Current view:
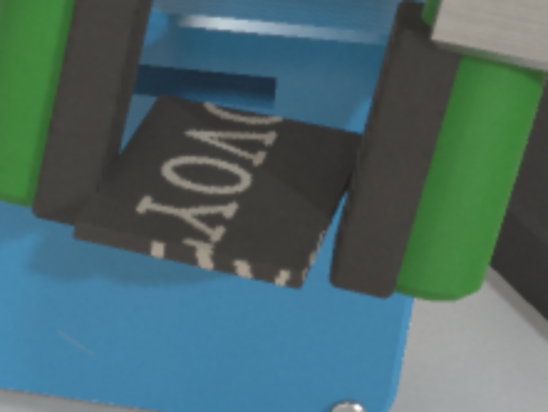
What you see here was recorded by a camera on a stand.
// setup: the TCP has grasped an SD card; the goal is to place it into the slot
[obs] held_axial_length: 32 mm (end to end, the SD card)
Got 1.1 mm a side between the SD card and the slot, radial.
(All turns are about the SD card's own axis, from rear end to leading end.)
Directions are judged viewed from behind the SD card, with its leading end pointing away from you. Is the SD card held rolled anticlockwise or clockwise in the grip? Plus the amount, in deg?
5° anticlockwise
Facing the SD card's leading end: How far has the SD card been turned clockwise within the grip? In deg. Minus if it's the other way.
5
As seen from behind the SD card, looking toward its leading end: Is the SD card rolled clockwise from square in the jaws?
no
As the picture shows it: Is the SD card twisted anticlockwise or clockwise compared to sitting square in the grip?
anticlockwise
